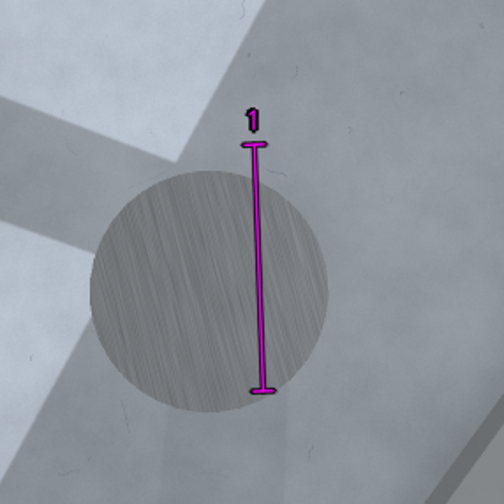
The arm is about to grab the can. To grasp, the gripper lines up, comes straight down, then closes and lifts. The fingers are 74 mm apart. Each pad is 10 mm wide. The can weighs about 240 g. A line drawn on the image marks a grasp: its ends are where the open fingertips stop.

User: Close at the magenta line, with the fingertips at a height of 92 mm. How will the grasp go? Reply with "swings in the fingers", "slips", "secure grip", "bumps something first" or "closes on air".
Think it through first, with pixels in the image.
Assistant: Open fingertips: [254, 144] and [263, 391]
Way in: clear.
The fingers overlap it by 42 mm from their tips.
Width at the pads: 51 mm
Once gripped, the pads press on it about 10° from head-on.
Weight: about 240 g
Center of mass: [228, 259], 11 mm horizontally from the middle of where it's gripped
The pads can hold that.
Answer: secure grip
